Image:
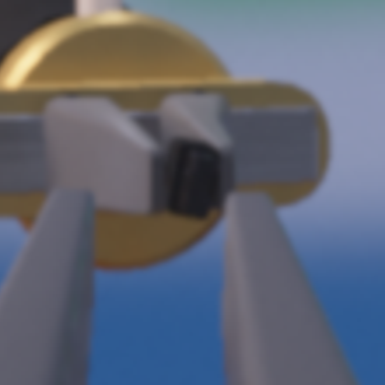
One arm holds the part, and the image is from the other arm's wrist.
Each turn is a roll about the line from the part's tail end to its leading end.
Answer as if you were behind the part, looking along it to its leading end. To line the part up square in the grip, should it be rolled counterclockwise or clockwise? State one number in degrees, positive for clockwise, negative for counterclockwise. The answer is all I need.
12
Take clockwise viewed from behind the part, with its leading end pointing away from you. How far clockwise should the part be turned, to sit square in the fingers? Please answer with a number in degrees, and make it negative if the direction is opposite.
12
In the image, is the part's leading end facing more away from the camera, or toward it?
toward
